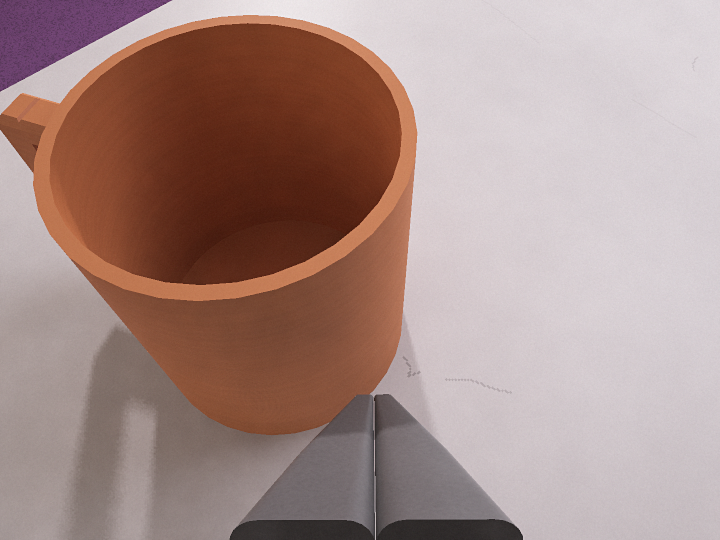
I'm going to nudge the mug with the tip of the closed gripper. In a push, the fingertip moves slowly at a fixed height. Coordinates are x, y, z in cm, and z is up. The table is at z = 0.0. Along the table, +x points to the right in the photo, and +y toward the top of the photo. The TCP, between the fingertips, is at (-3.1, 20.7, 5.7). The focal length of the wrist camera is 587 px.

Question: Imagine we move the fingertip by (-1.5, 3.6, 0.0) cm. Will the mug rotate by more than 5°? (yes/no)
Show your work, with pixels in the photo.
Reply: The push goes from (373, 413) to (316, 278).
In the photo, it goes mostly up.
The center of mass is at (248, 253). Projected to the push's height, it's at (235, 216).
The push's line passes right of the center of mass.
Pushing up, right of the center of mass, turns it counterclockwise.
Answer: yes
